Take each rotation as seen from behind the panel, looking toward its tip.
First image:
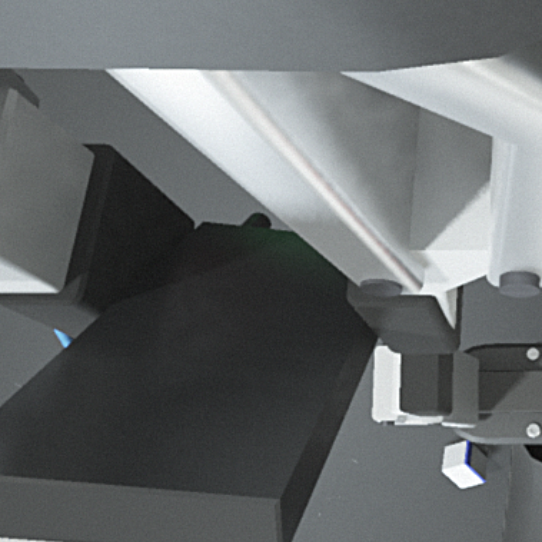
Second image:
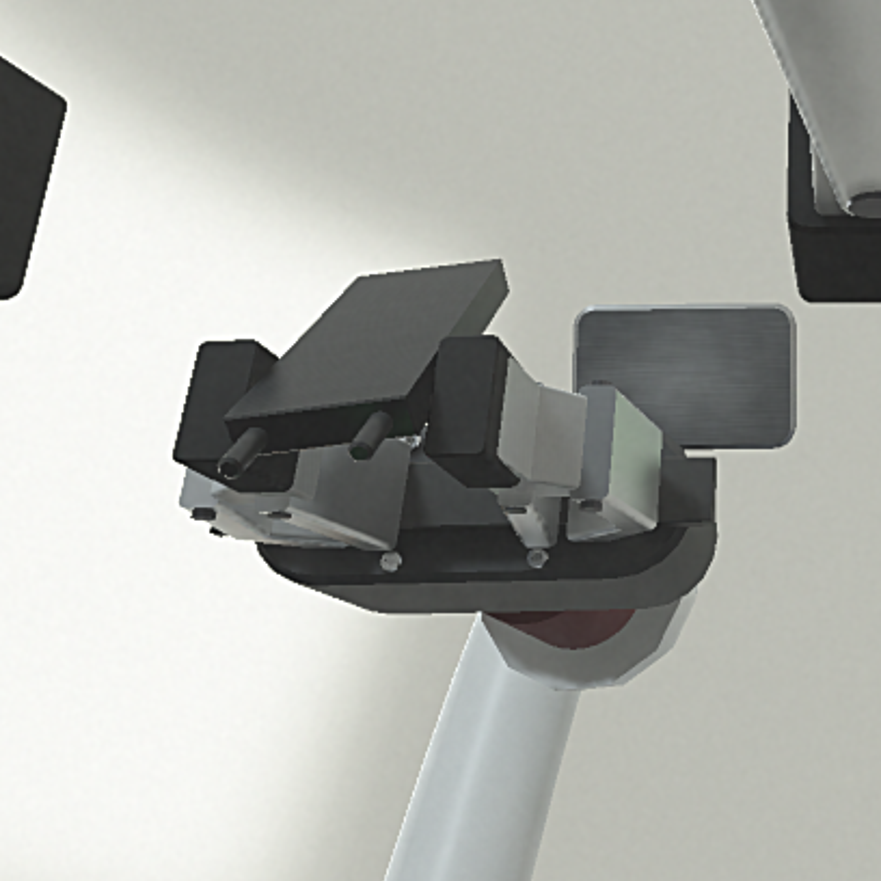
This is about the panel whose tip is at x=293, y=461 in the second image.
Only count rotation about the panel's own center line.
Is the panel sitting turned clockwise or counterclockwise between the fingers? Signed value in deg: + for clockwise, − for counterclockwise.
7
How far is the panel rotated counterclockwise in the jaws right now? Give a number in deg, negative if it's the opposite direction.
-7
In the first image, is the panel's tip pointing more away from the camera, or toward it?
away
